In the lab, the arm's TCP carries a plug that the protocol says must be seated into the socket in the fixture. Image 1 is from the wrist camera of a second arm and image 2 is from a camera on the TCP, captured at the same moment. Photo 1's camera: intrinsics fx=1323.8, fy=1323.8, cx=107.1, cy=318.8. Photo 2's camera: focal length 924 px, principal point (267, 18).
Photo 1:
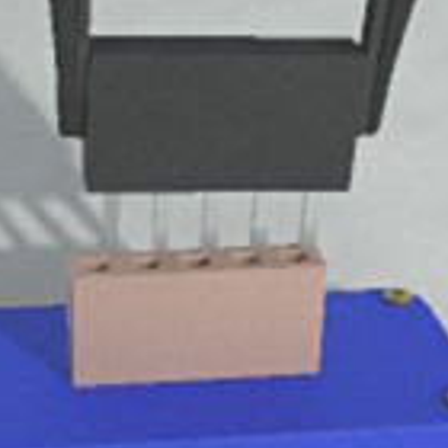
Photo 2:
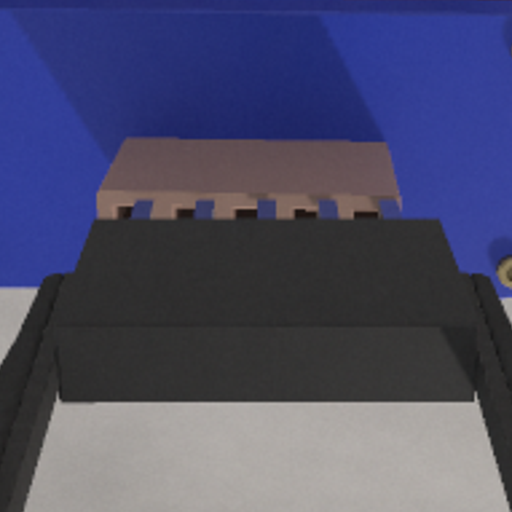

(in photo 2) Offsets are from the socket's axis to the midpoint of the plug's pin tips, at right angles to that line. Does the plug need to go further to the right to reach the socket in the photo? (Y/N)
N
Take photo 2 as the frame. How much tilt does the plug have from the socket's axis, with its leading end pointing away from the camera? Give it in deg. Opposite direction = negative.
-1
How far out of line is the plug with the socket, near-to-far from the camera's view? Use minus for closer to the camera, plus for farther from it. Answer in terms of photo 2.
-2.9 mm
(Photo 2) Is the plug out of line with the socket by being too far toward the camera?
Yes
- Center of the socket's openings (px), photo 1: (195, 260)
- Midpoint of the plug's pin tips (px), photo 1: (208, 247)
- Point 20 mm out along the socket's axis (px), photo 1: (199, 141)
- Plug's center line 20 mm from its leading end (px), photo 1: (218, 130)
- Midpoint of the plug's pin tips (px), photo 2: (266, 207)
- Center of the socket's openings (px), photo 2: (247, 222)
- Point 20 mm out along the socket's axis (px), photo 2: (237, 302)
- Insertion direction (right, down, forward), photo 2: [0.04, -0.24, 0.97]
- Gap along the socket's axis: 0.9 mm
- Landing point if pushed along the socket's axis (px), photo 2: (266, 204)
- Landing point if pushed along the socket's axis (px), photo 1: (208, 252)
